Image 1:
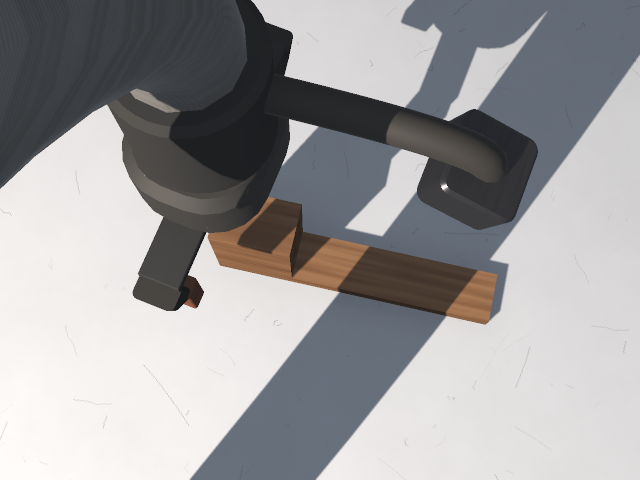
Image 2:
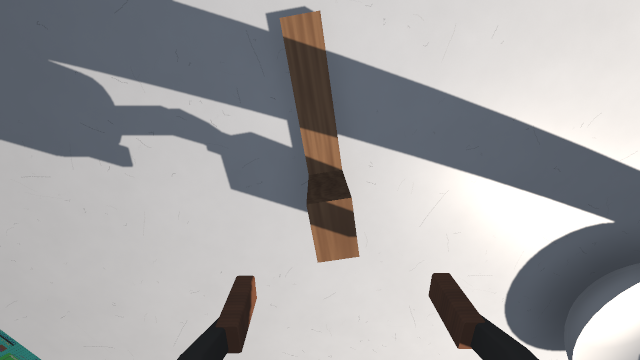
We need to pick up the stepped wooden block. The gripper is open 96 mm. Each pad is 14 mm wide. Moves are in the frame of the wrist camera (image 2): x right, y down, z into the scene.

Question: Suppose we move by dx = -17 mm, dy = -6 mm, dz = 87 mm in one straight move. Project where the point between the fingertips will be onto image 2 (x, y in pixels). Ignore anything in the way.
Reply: [315, 239]

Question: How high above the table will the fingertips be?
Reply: 27 mm

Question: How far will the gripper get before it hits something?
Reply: All the way

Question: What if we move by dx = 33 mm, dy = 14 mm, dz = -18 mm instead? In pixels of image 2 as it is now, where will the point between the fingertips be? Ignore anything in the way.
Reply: [415, 331]

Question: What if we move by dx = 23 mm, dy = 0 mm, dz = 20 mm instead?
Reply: [377, 273]
